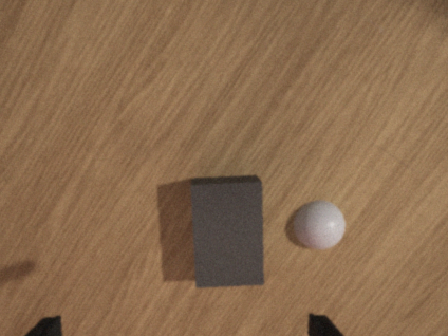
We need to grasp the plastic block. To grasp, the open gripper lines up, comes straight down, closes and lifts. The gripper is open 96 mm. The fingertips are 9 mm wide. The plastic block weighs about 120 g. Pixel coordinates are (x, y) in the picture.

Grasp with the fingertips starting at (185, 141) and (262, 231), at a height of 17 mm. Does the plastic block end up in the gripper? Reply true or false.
false
